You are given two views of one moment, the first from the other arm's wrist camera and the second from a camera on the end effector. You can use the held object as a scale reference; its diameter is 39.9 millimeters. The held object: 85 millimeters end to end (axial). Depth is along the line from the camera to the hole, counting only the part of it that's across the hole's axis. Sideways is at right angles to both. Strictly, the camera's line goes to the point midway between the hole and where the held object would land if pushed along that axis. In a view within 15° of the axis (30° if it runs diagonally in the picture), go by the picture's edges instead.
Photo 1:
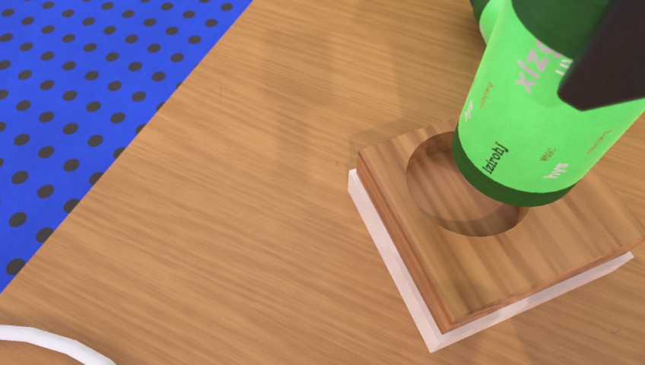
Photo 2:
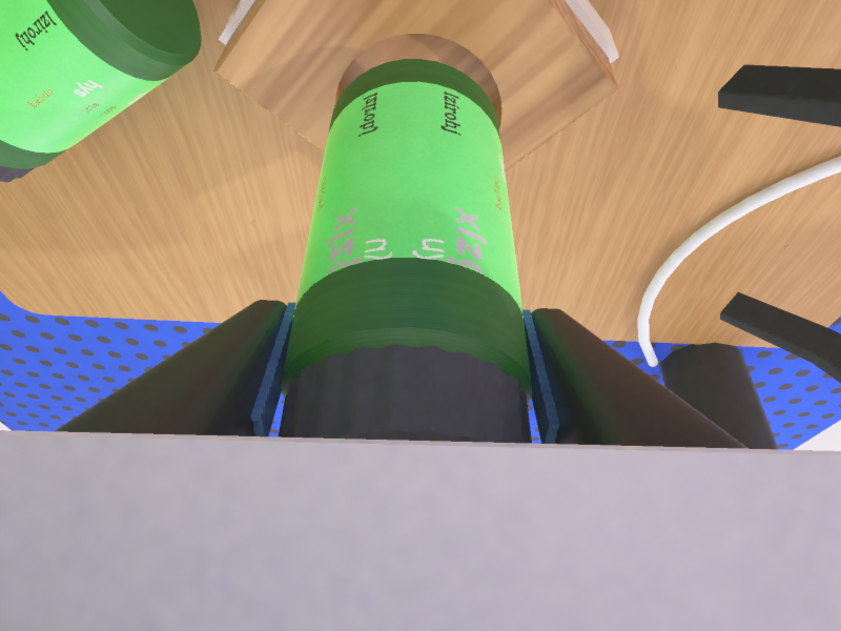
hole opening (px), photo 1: x=468, y=180
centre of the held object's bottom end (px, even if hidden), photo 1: x=512, y=155
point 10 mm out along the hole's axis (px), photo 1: x=476, y=164
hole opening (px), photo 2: x=418, y=118
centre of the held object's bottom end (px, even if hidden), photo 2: x=414, y=135
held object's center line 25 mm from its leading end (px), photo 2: x=412, y=206
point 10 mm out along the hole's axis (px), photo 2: x=416, y=140
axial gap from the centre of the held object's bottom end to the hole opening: 21.0 mm
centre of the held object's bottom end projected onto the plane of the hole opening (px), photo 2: x=418, y=87
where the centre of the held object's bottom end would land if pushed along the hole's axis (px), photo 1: x=492, y=188
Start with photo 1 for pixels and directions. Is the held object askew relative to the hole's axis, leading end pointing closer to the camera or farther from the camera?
farther
